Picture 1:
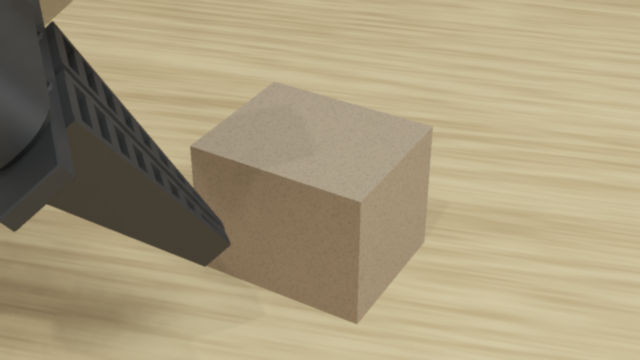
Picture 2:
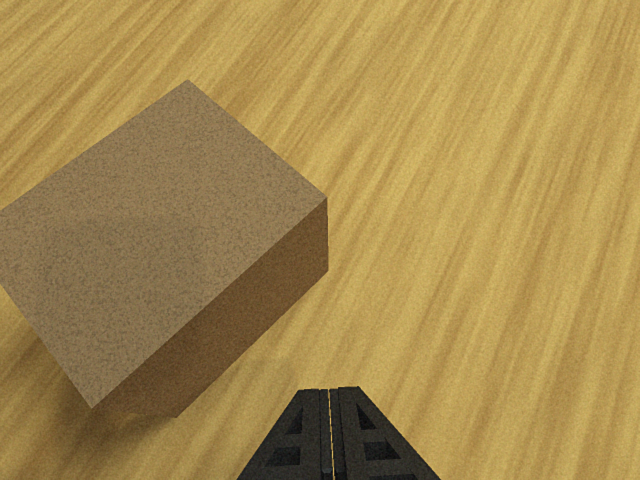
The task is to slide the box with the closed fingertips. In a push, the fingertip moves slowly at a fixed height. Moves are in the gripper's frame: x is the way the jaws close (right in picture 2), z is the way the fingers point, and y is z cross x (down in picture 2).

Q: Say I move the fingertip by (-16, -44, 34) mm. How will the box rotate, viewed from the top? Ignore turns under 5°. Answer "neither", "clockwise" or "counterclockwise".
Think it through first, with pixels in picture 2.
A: The push goes from (329, 410) to (263, 208).
In picture 2, it goes mostly up.
The center of mass is at (181, 256). Projected to the push's height, it's at (159, 229).
The push's line passes right of the center of mass.
Pushing up, right of the center of mass, turns it counterclockwise.
Answer: counterclockwise

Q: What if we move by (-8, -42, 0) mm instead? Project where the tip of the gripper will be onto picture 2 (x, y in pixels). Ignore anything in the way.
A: (281, 238)

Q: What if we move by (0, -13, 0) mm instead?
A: (326, 361)

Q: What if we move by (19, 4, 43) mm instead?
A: (381, 339)

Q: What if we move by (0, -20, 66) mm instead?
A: (320, 254)

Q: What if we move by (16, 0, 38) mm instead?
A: (376, 334)

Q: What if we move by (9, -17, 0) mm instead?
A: (365, 343)

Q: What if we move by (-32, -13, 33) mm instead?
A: (218, 312)
